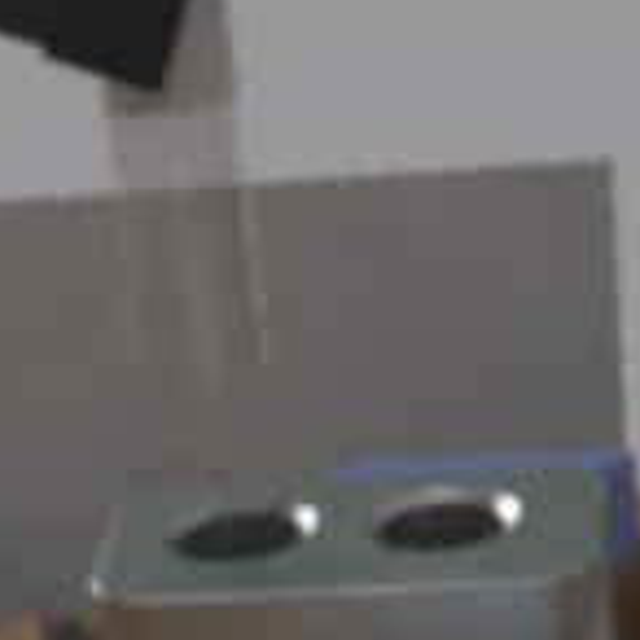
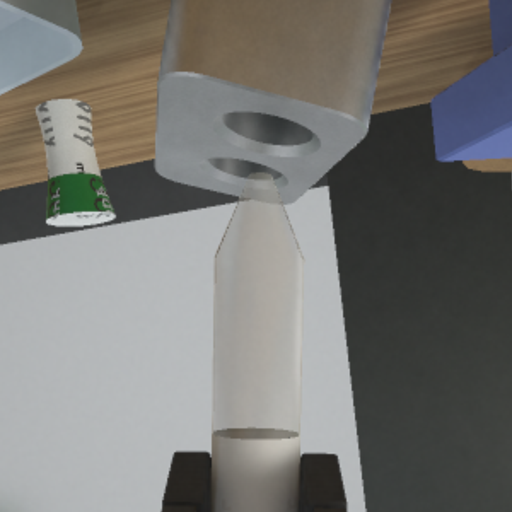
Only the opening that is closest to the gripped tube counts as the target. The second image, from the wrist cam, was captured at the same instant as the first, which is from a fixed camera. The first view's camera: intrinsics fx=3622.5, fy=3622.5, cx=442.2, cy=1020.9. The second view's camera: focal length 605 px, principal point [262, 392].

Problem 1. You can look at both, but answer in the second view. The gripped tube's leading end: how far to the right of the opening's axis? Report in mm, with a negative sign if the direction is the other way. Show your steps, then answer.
Tip at [260, 175], opening at [266, 136]
Gap along the axis ≈ 9.6 mm
Pushed straight in, it lands at [268, 133]
Its miss has a component of 1.3 px right
Scale that way ≈ 4.41 px/mm
Offset = 1.3 / 4.41 = 0.3 mm
Final answer: 0.3
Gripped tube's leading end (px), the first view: [218, 474]
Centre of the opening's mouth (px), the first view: [238, 528]
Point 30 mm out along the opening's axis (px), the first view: [215, 354]
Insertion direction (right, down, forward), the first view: [0.09, 0.84, 0.53]
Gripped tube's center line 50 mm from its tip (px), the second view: [256, 395]
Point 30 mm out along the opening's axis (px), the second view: [243, 266]
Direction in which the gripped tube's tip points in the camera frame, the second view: [0.02, -1.00, -0.06]
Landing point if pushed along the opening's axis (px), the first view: [226, 528]
